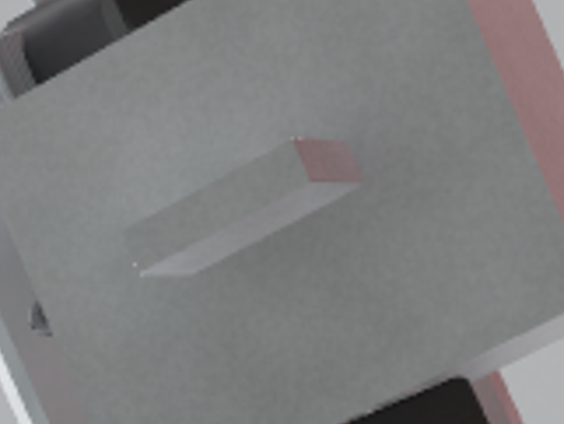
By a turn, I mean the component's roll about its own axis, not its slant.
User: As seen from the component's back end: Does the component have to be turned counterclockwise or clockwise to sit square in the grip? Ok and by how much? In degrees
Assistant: 2° clockwise
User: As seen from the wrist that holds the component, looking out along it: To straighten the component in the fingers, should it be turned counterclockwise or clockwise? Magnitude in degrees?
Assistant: 2° clockwise
